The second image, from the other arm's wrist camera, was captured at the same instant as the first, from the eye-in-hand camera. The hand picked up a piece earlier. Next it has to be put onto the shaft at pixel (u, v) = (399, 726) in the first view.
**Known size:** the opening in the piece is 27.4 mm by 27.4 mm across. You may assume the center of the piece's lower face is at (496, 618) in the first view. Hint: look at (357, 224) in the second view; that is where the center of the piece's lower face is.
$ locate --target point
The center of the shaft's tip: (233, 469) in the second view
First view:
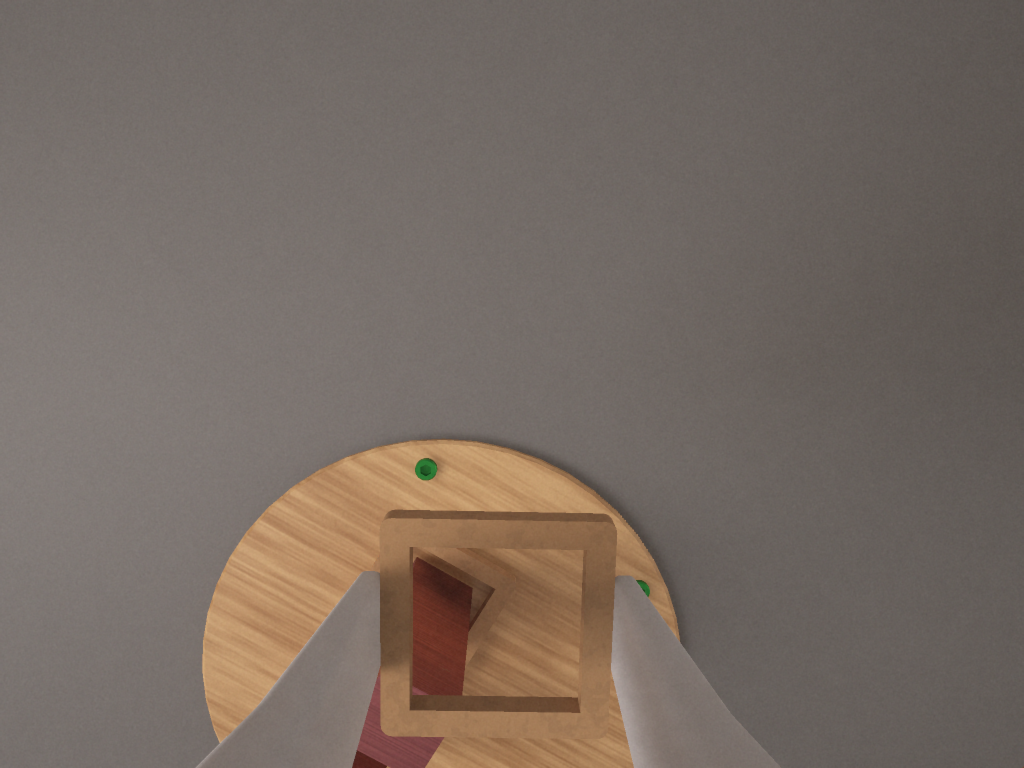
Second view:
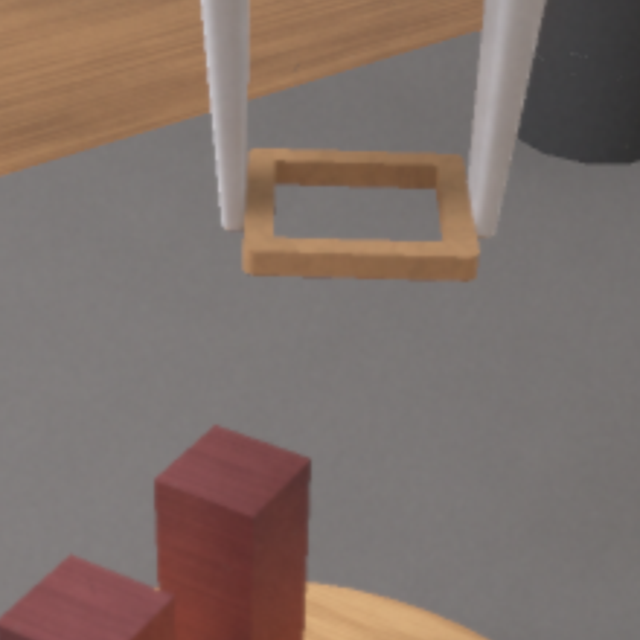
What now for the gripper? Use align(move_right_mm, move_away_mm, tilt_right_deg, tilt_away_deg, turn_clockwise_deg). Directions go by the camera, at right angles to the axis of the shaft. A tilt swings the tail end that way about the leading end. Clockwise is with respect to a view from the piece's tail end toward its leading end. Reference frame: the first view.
align(-14.5, 37.7, 0, 0, 30)
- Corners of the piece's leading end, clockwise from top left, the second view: (248, 172), (460, 178), (477, 282), (242, 276)
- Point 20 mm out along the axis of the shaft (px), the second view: (233, 358)
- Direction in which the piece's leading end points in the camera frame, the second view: [-0.03, 0.75, 0.66]
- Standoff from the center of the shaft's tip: 24.2 mm
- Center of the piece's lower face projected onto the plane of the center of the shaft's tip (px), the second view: (350, 352)
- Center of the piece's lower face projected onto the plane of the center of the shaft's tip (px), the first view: (498, 560)
